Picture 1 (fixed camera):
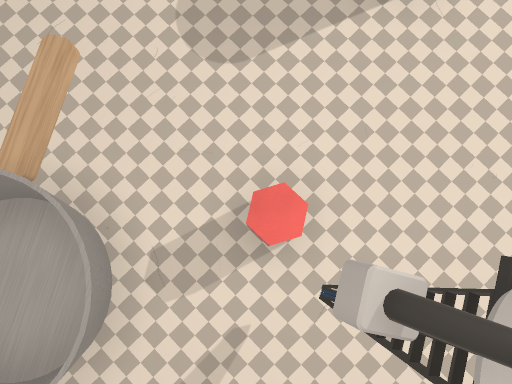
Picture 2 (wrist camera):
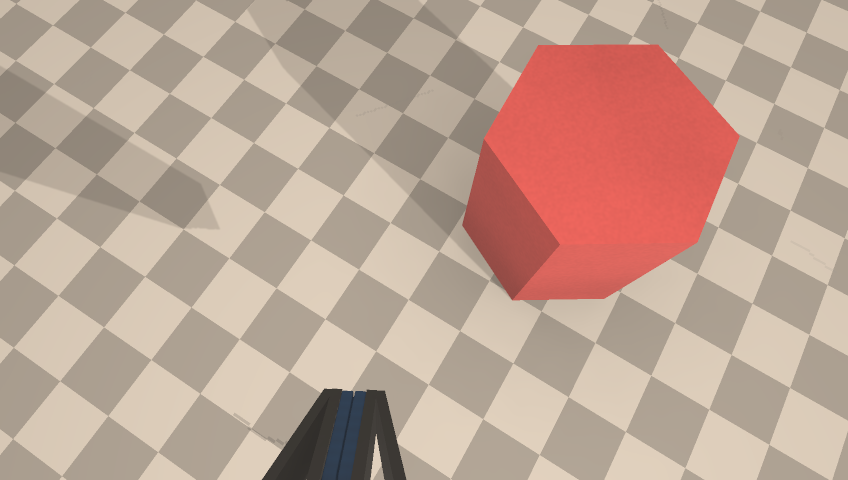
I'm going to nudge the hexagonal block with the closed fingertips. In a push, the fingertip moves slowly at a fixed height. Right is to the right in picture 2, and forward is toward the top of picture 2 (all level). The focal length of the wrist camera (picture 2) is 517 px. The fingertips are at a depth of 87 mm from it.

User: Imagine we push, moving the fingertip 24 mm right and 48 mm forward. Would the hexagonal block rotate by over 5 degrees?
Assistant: Yes.
